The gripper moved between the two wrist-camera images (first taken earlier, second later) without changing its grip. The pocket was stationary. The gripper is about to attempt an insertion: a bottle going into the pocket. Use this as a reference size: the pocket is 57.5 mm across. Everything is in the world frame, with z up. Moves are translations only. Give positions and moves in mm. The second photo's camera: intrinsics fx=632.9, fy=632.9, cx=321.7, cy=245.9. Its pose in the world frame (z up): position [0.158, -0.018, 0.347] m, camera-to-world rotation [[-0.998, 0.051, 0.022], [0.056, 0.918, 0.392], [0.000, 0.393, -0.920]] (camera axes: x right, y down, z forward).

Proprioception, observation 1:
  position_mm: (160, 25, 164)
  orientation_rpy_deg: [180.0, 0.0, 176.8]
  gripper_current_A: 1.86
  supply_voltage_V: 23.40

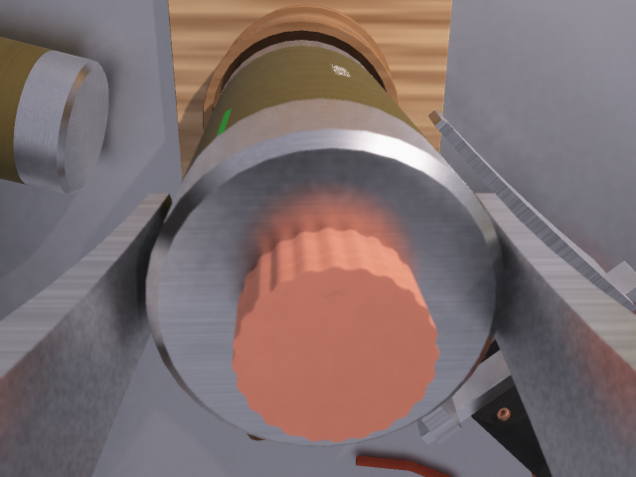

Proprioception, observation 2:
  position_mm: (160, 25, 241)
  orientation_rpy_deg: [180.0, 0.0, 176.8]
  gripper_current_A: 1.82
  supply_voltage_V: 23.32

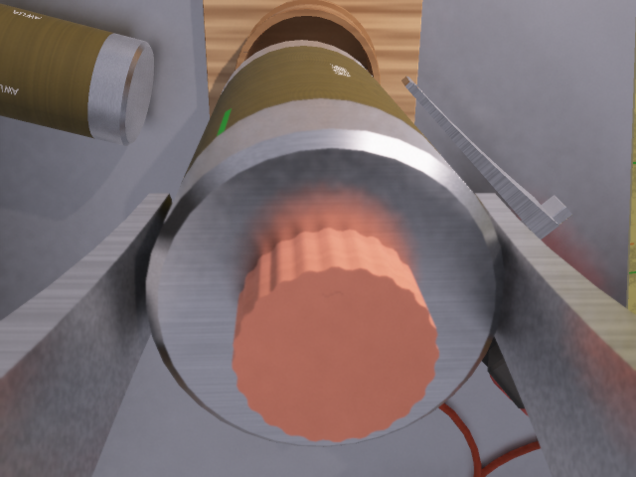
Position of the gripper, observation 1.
(160, 25, 164)

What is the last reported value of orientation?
[180.0, 0.0, 176.8]

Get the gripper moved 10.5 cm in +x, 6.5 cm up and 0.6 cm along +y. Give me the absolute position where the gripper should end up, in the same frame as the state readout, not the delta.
(265, 31, 306)
